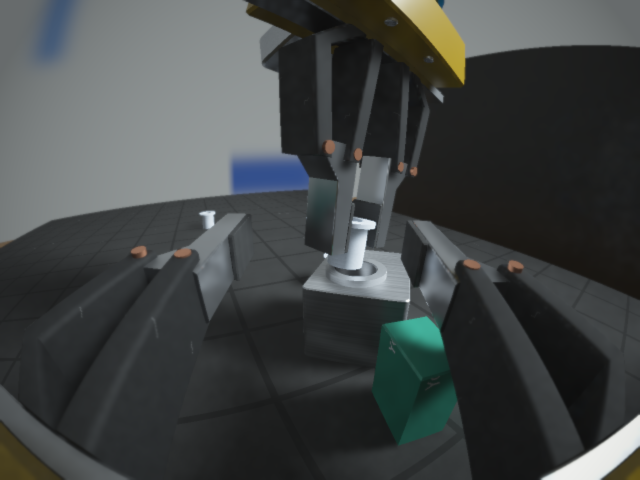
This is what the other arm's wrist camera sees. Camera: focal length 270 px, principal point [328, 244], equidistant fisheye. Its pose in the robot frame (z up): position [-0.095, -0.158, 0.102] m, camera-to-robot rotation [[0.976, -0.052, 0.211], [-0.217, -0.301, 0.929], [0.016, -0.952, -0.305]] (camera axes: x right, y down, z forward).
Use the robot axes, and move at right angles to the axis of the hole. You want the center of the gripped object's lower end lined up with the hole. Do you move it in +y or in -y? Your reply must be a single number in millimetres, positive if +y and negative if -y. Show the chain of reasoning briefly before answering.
Move right ≈ 5.6 mm, along [0.95, -0.31, 0.00]
Move away from the camera ≈ -0.9 mm, along [0.31, 0.95, 0.00]
y: 5.6 × -0.31 + -0.9 × 0.95 = -2.6 mm
=> -2.6
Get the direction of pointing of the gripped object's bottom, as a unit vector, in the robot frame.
[-0.13, -0.03, -0.99]
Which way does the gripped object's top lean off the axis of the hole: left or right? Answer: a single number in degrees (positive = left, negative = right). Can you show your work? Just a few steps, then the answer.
Bottom at [344, 263]
10 mm back along its center line: [347, 242]
If it were straight, that would be at [345, 242]
The difference has a component of 2.5 px right
At about 2.19 px/mm, that's 2.5 / 2.19 = 1.1 mm
Its top leans asin(1.1 / 10) = 6° that way, so its bottom points left
=> -6
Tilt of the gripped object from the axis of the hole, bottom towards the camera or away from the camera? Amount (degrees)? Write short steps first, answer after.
Bottom at [344, 263]
10 mm back along its center line: [347, 242]
If it were straight, that would be at [345, 242]
The difference has a component of 0.5 px away from the camera
At about 0.66 px/mm, that's 0.5 / 0.66 = 0.8 mm
Its top leans asin(0.8 / 10) = 5° that way, so its bottom points towards the camera
=> 5° towards
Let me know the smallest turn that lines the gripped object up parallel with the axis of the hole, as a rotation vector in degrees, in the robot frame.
[2, -7, 0]
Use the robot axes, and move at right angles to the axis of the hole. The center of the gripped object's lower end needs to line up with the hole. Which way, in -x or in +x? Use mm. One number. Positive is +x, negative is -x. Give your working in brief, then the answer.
Move right ≈ 5.6 mm, along [0.95, -0.31, 0.00]
Move away from the camera ≈ -0.9 mm, along [0.31, 0.95, 0.00]
x: 5.6 × 0.95 + -0.9 × 0.31 = 5.0 mm
=> 5.0
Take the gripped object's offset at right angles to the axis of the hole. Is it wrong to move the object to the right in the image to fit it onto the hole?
No
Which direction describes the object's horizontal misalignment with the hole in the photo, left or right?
Left
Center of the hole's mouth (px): [356, 267]
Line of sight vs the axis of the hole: 67°
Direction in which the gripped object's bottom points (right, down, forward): [-0.13, 0.96, 0.24]
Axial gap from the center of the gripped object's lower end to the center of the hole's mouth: 1.6 mm
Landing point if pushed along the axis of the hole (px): [344, 266]
